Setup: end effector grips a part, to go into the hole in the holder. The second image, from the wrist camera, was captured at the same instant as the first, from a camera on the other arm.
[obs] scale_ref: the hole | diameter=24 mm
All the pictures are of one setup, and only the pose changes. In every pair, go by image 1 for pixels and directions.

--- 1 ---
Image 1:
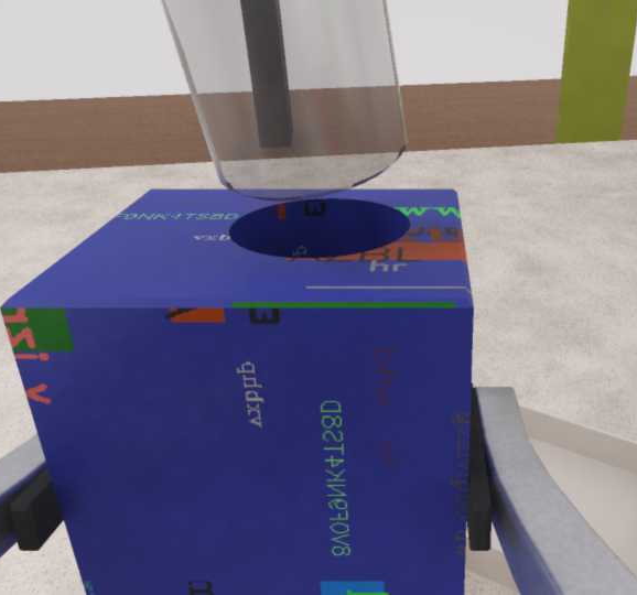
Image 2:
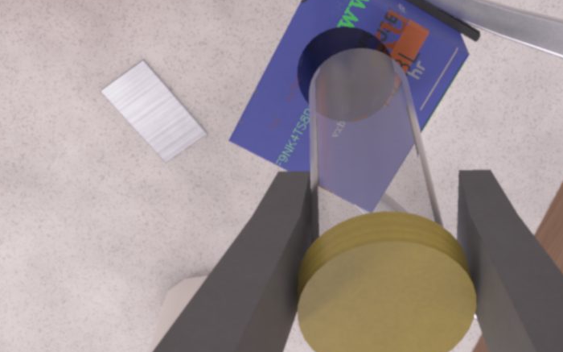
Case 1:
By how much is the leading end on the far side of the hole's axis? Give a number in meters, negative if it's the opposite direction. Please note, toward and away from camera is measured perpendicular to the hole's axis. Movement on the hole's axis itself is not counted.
-0.0037
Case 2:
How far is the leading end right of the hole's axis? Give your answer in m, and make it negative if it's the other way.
-0.0002
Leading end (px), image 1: [315, 160]

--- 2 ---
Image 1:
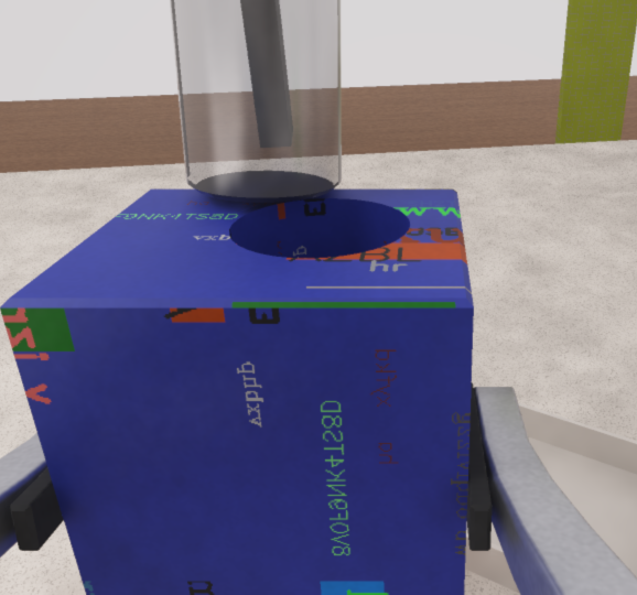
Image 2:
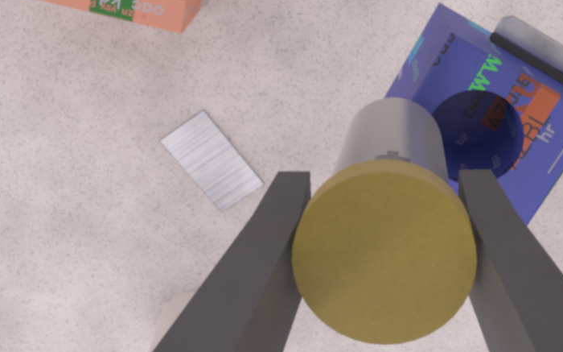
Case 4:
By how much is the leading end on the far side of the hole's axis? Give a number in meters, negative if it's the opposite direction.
+0.0182
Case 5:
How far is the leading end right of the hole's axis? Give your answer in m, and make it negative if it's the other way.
-0.0073
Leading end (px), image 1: [266, 185]

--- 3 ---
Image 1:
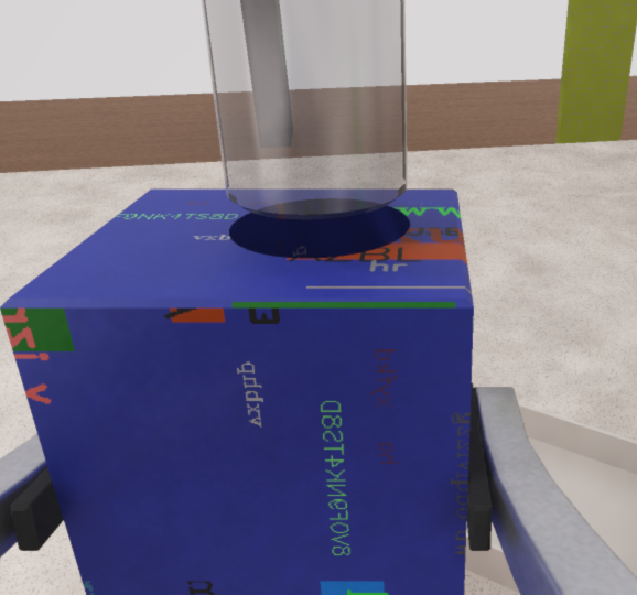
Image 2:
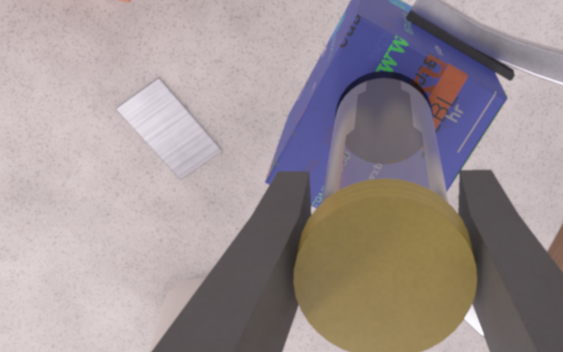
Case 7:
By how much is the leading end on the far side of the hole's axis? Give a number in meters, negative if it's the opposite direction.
0.0000
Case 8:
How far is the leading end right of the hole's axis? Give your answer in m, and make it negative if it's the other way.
0.0000
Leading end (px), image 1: [318, 193]

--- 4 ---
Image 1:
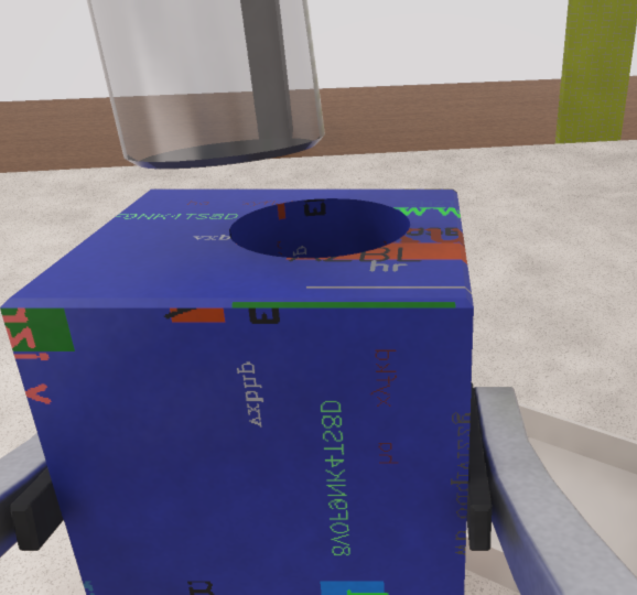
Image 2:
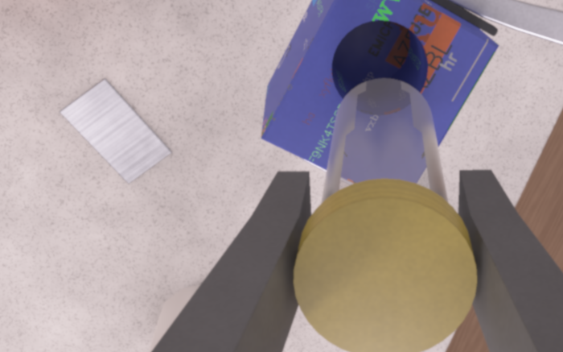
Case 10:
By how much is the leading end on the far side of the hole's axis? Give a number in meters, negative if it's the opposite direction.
-0.0029
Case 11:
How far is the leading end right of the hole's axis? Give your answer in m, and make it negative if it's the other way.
-0.0105
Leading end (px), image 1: [229, 152]
